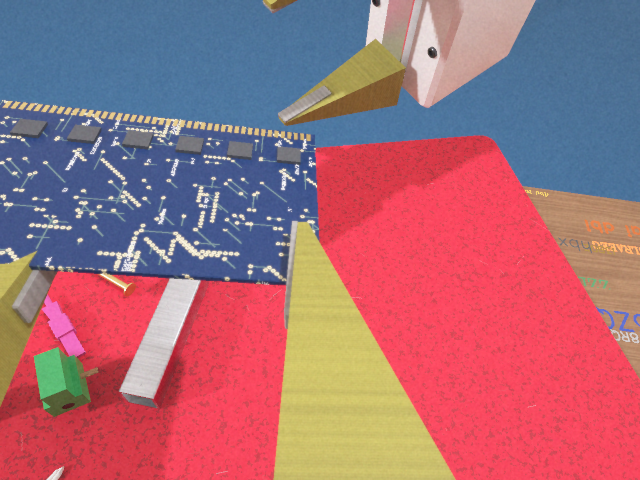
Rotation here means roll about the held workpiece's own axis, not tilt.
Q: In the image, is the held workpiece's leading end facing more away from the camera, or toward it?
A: Away
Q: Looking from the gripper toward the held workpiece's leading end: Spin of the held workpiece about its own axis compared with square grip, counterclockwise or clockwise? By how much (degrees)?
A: 7° clockwise
